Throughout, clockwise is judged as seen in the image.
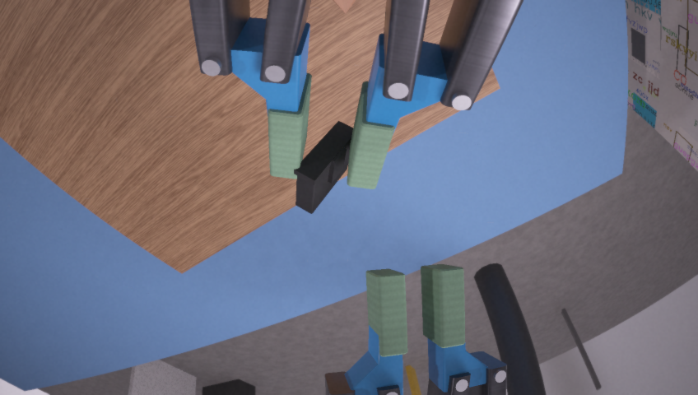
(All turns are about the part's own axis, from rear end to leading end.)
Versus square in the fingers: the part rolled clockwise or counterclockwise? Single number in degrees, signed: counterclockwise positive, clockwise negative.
-26
